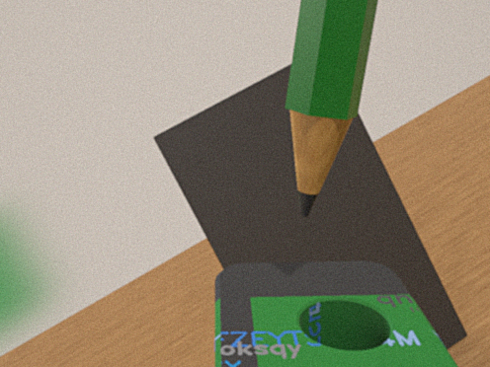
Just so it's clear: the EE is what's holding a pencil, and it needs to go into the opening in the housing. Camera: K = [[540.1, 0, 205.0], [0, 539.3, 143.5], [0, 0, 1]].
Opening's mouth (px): (344, 321)
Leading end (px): (304, 215)
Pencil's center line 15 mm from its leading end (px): (325, 86)
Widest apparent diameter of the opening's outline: 92 px
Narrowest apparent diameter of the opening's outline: 49 px
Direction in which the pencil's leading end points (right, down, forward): [-0.11, 0.97, 0.23]
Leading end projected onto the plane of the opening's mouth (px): (303, 293)
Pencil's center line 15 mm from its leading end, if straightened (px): (306, 85)
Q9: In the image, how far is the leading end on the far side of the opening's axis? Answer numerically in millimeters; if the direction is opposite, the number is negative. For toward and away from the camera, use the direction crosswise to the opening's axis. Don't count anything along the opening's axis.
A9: 5.2
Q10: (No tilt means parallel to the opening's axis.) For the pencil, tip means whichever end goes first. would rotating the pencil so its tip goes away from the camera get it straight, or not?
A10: yes
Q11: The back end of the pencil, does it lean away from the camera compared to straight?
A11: Yes
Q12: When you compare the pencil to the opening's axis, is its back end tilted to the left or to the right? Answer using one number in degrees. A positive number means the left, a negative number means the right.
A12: -8
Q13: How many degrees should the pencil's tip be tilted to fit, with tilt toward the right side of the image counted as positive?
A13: 8°
